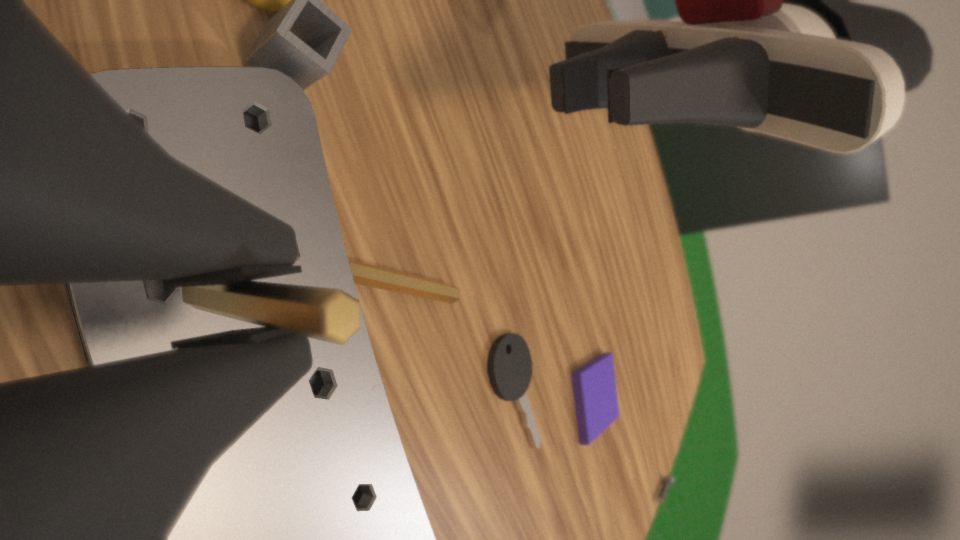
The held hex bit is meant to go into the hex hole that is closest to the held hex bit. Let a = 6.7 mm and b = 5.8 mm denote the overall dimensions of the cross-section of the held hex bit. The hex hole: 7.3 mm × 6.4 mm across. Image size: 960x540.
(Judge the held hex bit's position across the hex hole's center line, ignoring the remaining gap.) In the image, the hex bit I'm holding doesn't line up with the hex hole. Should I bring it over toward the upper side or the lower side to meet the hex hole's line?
upper

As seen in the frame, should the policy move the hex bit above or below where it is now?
Above

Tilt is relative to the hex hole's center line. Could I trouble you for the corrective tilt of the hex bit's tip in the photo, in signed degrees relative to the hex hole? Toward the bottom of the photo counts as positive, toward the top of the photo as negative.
+8°

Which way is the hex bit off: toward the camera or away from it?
Away from the camera, 4.1 mm.

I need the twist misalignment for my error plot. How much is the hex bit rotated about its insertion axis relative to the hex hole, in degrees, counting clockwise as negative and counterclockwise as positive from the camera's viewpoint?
-9°
